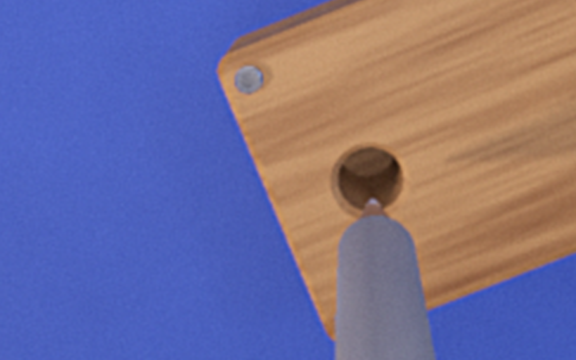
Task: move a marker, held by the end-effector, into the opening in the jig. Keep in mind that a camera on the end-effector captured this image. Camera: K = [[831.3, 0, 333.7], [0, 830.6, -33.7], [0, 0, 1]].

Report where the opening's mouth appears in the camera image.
[370, 181]
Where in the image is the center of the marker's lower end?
[372, 202]
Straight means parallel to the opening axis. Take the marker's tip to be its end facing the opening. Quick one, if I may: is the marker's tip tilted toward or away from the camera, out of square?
Toward
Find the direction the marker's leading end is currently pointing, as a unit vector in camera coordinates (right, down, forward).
[0.01, -0.12, 0.99]
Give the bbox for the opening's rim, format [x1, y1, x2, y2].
[337, 149, 404, 214]
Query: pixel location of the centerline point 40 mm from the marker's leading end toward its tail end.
[382, 329]
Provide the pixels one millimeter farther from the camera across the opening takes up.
5.3
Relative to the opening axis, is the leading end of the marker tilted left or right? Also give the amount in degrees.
right, 1°
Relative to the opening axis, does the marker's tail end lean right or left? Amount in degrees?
left, 1°
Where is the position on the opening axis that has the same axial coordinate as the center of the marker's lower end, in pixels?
[373, 202]
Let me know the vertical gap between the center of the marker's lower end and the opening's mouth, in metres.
0.0108 m
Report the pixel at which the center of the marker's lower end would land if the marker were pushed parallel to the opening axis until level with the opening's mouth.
[369, 181]
